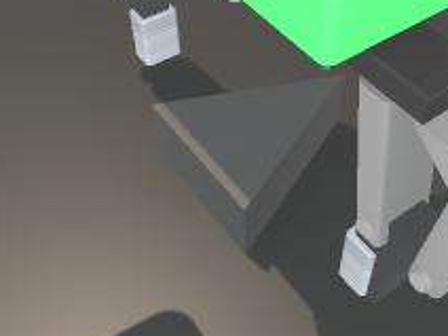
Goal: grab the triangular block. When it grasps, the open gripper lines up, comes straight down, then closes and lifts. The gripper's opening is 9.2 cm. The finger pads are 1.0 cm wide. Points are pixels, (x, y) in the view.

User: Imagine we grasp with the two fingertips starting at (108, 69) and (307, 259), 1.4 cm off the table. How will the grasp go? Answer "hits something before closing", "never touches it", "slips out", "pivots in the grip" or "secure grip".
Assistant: secure grip
